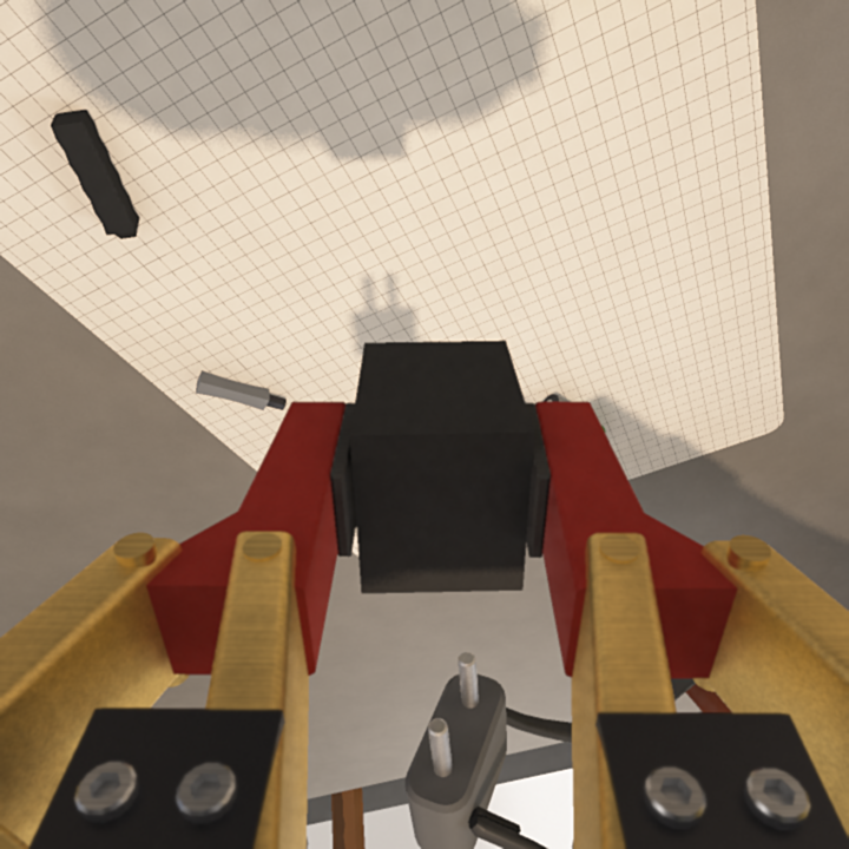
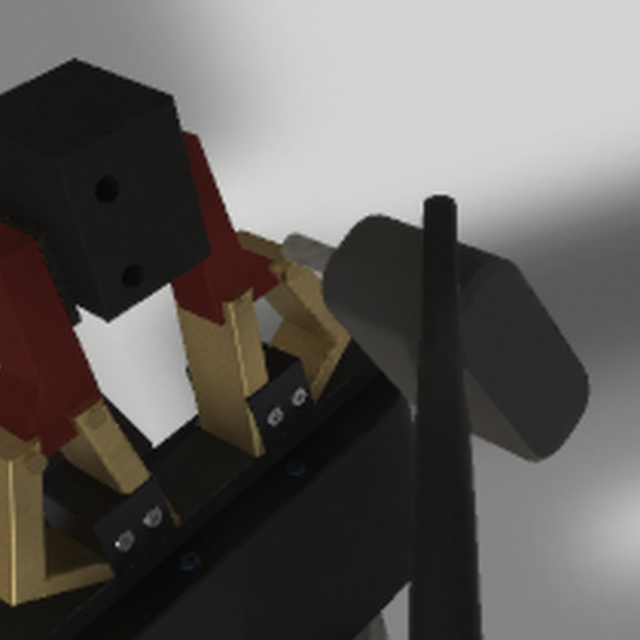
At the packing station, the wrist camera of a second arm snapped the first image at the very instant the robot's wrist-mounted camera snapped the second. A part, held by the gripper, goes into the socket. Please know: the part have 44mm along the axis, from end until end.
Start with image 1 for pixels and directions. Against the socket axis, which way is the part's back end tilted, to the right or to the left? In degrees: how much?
4° right
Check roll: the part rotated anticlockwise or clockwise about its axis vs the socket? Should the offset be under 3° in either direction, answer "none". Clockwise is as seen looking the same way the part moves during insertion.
anticlockwise
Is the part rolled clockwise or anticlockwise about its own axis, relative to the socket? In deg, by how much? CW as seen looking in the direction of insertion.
24° anticlockwise
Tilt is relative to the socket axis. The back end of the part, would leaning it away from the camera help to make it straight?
No
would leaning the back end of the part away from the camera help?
no
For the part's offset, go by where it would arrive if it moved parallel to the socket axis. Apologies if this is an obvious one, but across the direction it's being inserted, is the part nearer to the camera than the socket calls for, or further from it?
further
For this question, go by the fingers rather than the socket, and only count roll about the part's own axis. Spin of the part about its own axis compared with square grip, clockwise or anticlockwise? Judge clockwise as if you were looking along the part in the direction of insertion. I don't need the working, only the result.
anticlockwise
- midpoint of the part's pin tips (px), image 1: (452, 690)
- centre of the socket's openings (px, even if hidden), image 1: (468, 533)
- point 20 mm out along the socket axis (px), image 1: (466, 614)
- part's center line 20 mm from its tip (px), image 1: (457, 739)
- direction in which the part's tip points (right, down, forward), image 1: [-0.08, -0.81, -0.58]
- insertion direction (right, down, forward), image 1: [-0.01, -0.87, -0.49]
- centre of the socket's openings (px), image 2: (120, 233)
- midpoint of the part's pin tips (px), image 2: (322, 281)
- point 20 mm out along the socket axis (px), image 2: (192, 268)
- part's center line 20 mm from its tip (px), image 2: (408, 318)
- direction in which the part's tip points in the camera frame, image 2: [-0.71, -0.31, 0.63]
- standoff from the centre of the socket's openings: 51.6 mm
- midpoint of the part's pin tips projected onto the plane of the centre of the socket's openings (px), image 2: (118, 188)
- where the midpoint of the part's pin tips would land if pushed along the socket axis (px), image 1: (455, 507)
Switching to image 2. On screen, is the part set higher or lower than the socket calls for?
higher
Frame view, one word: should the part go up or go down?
down
